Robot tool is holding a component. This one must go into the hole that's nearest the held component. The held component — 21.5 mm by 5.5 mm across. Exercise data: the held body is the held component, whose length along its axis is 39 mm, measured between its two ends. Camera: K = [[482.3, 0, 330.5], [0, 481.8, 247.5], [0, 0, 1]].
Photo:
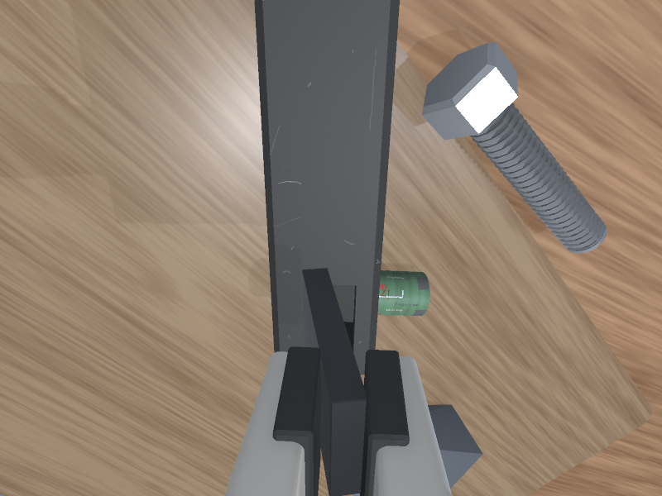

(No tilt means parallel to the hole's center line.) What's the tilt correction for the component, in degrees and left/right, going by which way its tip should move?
12° right
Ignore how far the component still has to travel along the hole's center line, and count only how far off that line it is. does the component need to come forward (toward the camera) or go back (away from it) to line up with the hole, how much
back, 8.7 mm
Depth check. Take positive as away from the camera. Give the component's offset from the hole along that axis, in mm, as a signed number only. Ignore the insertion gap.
-8.7
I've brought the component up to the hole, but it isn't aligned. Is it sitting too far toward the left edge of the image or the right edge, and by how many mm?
The left edge, 6.6 mm
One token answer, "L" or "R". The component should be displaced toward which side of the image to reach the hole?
R
